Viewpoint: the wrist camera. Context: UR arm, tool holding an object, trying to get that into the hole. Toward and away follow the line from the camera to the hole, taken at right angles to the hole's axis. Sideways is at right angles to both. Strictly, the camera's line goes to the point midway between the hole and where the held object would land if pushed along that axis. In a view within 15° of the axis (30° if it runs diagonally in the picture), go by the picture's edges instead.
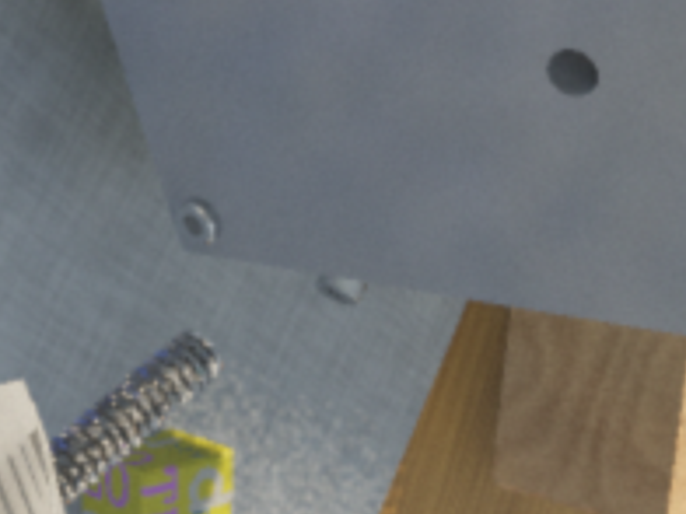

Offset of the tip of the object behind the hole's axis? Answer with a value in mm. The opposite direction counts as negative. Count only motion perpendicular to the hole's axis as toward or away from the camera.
2
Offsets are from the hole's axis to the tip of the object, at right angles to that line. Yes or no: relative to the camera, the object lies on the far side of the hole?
Yes
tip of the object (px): (201, 351)
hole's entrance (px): (572, 73)
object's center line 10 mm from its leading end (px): (100, 437)
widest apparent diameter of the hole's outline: 54 px
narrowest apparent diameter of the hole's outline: 45 px
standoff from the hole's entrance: 44 mm
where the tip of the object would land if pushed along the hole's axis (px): (547, 73)
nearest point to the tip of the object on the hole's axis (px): (224, 357)
